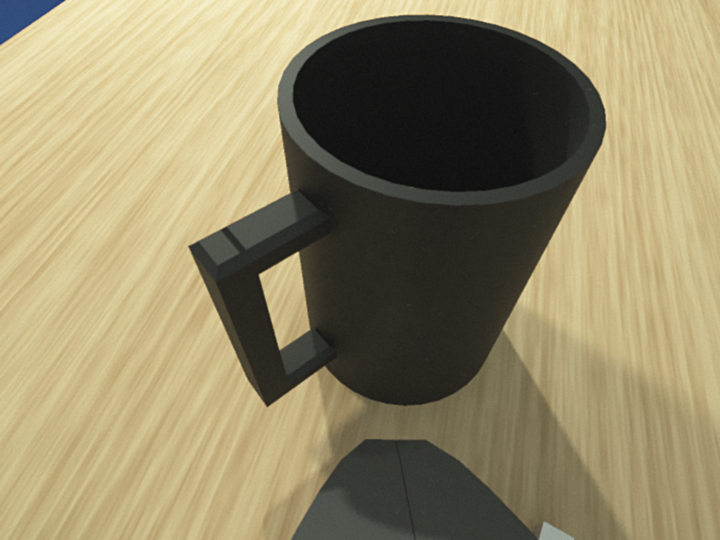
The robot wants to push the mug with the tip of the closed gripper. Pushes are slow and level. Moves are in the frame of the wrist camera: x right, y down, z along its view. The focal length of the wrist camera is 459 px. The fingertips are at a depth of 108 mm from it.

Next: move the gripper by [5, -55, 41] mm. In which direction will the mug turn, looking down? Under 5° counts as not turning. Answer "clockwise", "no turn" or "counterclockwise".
no turn
